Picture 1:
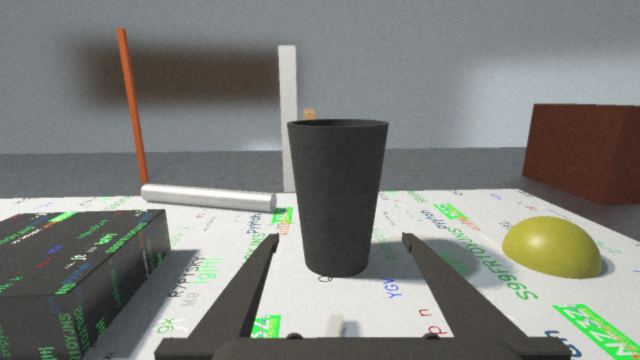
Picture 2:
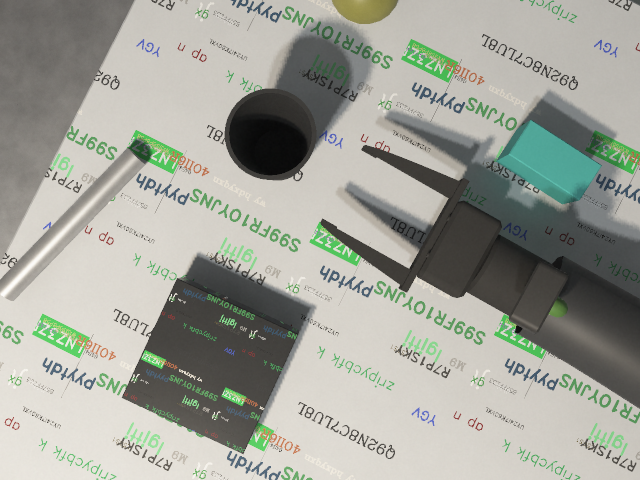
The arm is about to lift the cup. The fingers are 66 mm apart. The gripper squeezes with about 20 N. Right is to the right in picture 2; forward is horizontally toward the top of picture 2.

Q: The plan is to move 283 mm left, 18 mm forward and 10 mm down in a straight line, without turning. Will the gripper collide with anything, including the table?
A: Yes
